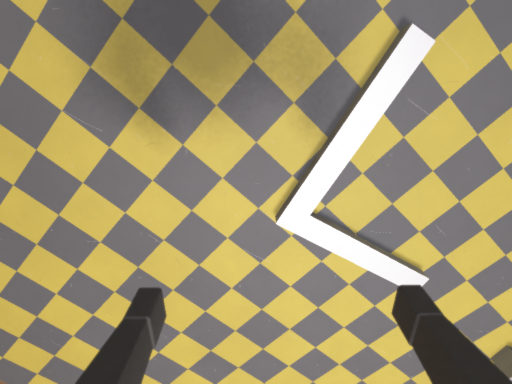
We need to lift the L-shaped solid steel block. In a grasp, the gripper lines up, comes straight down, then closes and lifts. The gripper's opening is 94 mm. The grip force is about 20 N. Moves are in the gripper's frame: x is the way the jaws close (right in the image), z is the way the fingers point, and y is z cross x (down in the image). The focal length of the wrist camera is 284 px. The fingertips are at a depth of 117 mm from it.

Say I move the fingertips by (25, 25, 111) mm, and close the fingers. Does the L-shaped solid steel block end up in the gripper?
Yes.
